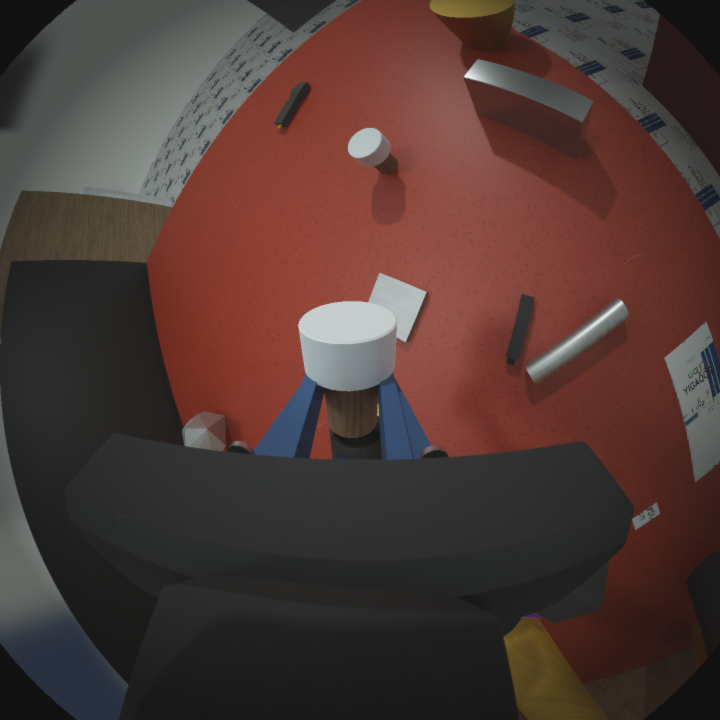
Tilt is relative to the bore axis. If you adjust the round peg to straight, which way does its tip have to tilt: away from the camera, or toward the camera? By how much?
Toward the camera, 8 degrees
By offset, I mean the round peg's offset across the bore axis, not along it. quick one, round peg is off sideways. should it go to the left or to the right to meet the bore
to the right
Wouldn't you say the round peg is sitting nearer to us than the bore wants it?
Yes
